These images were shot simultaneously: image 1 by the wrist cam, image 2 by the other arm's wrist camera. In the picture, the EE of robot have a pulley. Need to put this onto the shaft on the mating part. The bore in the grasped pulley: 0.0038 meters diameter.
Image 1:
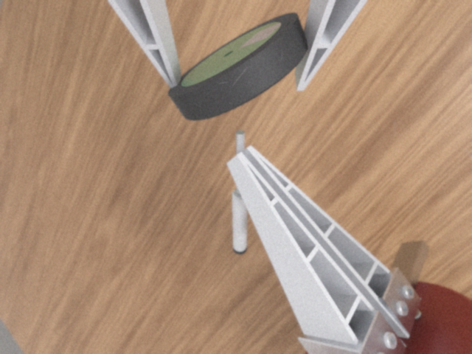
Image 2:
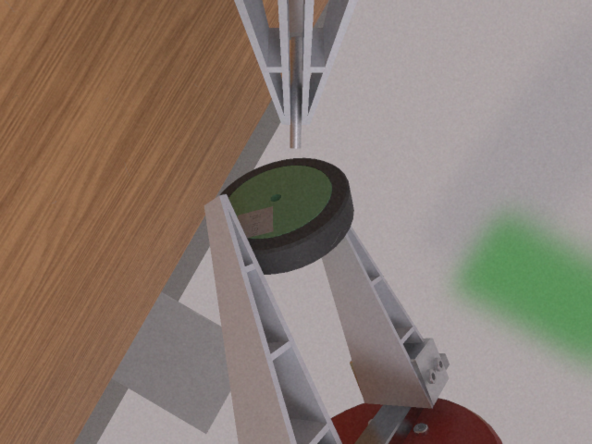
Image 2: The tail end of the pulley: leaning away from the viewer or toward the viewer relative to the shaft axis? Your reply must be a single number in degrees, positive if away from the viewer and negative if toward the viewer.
24
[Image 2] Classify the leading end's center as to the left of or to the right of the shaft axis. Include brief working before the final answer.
Leading end at [275, 197], shaft at [295, 148]
Gap along the axis ≈ 16.4 mm
Pushed straight on, it lands at [275, 146]
Its miss has a component of 20.0 px to the left
Scale that way ≈ 3.26 px/mm
Offset = 20.0 / 3.26 = 6.1 mm
So: Left
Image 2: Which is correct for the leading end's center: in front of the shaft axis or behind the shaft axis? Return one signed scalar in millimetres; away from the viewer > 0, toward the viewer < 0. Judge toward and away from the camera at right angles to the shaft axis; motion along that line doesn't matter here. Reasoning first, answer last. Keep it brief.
Image 2: leading end at [275, 197], shaft at [295, 148]
Image 1: leading end at [242, 80], shaft at [240, 132]
Let g be the gap along the axis, d the offset away from image 2's camera, and s the offset to the right in image 2
s ≈ -6.1 mm
In image 2 it looks 16.0 mm out along the axis: 1.0 g - 0.08 d = 16.0
In image 1 it looks 0.6 mm across the axis (right is positive): -0.75 d - 0.66 s = 0.6
Solving: g = 16.4 mm, d = 4.6 mm
So: 4.6
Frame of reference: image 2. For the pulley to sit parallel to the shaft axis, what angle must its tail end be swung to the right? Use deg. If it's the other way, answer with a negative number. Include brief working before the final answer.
Leading end at [275, 197]
10 mm back along its center line: [284, 220]
If it were straight, that would be at [275, 227]
The difference has a component of 8.2 px to the right
At about 2.94 px/mm, that's 8.2 / 2.94 = 2.8 mm
Its tail end leans asin(2.8 / 10) = 16° that way, so its leading end points to the left
So: -16
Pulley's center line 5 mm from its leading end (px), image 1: [235, 66]
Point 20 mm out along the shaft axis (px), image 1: [240, 77]
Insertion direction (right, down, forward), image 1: [0.01, 0.78, 0.63]
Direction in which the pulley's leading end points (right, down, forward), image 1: [0.48, 0.71, 0.51]
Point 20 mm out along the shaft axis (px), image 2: [294, 212]
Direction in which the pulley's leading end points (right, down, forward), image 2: [-0.26, -0.73, -0.63]
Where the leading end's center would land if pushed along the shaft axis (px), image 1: [241, 122]
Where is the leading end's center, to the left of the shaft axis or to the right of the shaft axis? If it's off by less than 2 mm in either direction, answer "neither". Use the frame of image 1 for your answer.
neither
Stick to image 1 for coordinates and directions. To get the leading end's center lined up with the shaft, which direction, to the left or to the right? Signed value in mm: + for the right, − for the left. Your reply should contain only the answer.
-0.6
